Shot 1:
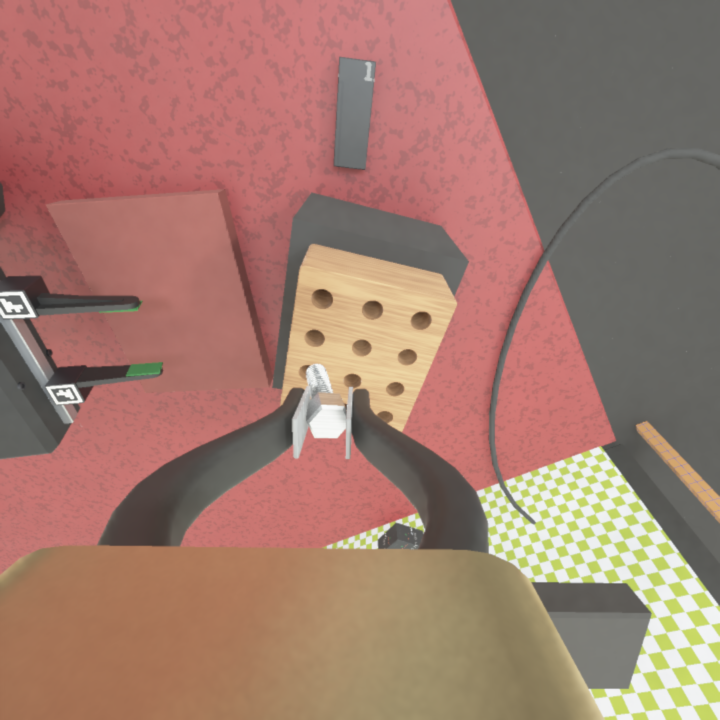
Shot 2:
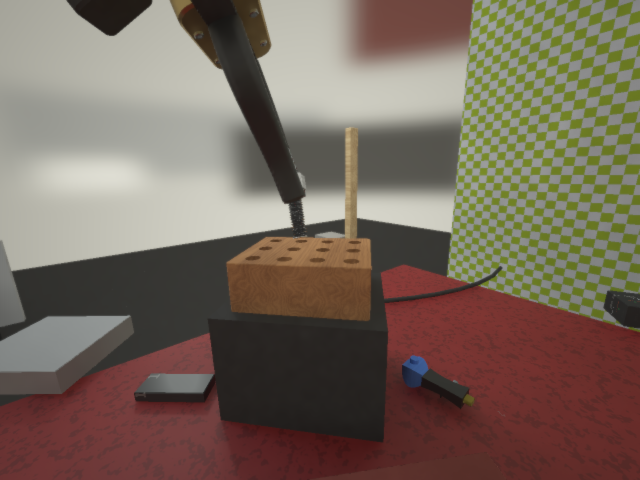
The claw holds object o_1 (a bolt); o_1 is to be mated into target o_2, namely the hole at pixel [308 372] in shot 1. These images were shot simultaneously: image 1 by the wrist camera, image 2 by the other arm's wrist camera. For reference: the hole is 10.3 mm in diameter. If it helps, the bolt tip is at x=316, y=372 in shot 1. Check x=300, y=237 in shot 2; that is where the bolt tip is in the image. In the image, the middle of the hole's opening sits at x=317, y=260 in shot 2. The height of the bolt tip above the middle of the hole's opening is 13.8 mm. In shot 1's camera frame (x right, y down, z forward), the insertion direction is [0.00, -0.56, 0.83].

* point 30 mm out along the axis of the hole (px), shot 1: x=299, y=410
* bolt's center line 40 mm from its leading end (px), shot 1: x=329, y=421
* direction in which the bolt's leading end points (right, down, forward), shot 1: [-0.24, -0.45, 0.86]
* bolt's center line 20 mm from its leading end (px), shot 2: x=295, y=207
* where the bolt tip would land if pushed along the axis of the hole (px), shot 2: x=301, y=257
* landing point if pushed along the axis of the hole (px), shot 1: x=318, y=356

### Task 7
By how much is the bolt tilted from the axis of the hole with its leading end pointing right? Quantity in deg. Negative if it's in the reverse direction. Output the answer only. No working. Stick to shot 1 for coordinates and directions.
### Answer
-12.1

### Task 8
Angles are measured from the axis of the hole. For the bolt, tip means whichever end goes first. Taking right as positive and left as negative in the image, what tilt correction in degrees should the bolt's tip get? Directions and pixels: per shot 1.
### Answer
12.1°

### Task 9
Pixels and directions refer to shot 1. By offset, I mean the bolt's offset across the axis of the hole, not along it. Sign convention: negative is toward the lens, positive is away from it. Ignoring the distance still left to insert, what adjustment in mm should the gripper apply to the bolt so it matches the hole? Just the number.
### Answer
11.7

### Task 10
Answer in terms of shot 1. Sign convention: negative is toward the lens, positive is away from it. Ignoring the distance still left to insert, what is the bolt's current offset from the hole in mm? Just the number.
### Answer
-11.7

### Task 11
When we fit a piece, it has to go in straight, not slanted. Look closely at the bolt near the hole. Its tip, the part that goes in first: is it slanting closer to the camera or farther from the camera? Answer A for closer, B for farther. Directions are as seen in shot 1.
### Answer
B

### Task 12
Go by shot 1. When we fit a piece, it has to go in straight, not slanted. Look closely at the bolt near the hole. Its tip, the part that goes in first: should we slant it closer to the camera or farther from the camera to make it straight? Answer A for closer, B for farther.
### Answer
A
